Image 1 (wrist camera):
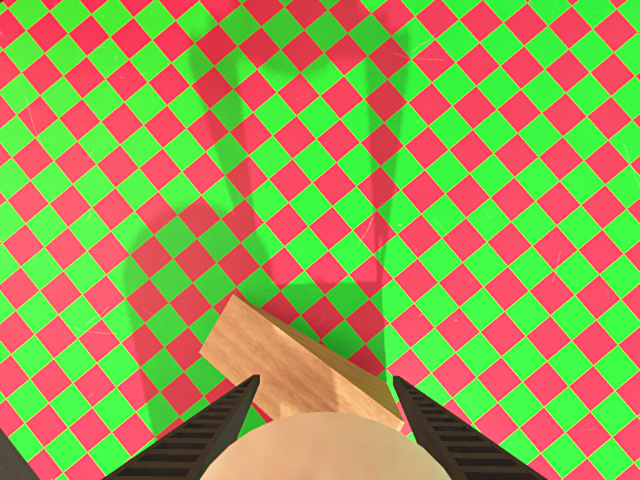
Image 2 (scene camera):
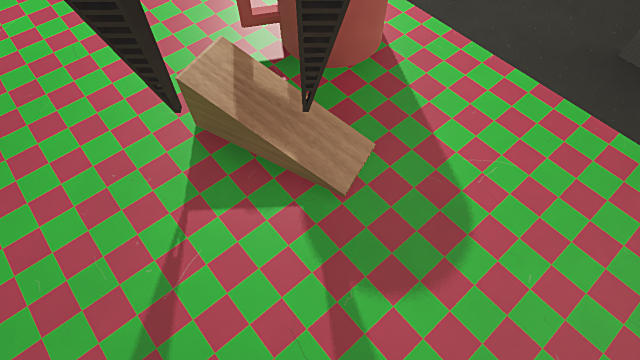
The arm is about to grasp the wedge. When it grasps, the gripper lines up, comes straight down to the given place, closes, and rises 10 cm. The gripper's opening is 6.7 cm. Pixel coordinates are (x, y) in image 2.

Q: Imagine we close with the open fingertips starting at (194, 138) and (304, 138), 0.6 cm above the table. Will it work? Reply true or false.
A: false
